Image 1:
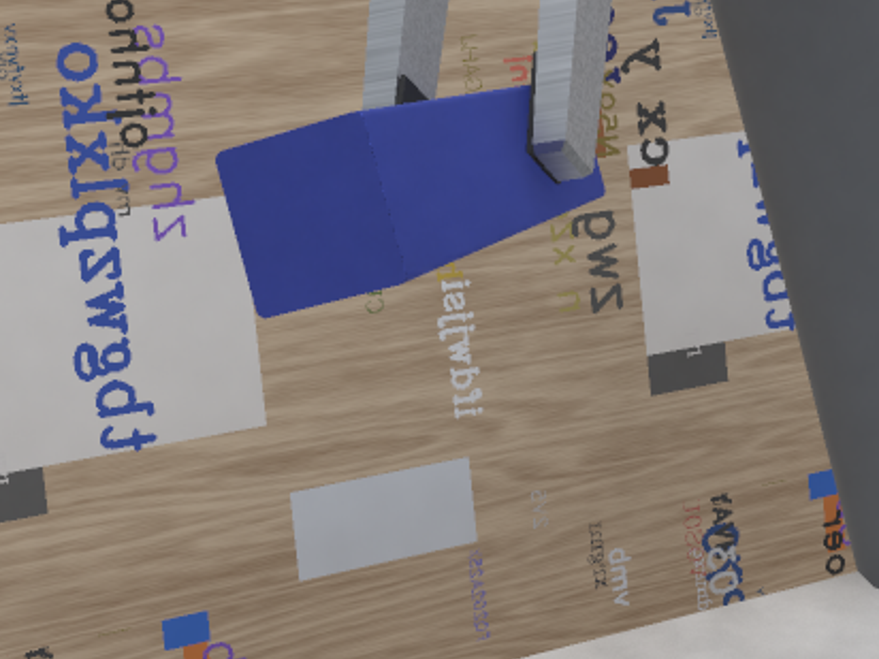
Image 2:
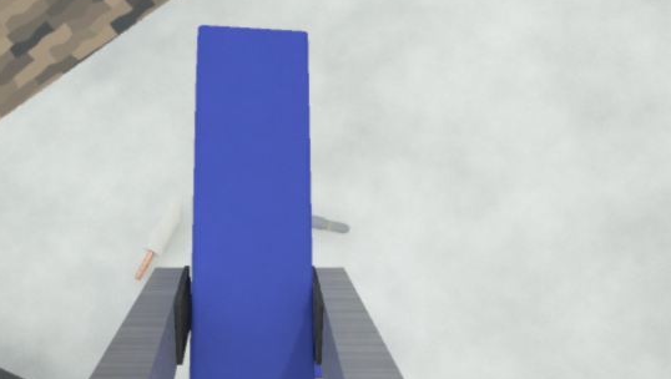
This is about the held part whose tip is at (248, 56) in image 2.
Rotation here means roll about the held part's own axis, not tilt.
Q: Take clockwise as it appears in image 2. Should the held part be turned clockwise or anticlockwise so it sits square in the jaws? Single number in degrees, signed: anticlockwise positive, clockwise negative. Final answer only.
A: 6

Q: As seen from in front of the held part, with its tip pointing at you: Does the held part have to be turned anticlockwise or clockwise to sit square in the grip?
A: Clockwise
